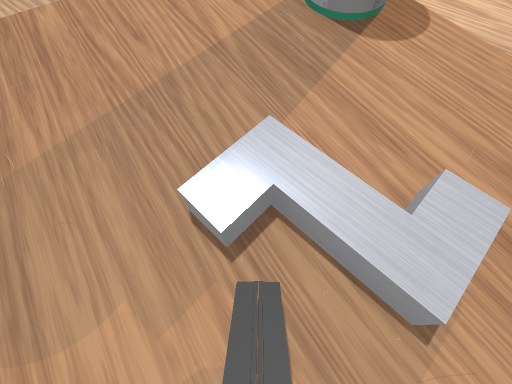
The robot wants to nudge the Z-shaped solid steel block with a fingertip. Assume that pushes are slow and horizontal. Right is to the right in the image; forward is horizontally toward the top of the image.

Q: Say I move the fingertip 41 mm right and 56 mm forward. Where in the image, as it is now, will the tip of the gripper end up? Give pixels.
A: (347, 162)

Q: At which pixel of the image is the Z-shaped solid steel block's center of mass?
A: (333, 209)

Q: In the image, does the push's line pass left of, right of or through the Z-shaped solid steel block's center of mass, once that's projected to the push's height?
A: Left of it

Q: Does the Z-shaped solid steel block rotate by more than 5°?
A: Yes

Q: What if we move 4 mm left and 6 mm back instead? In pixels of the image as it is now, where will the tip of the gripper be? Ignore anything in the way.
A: (247, 312)

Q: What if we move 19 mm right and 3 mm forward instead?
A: (309, 285)
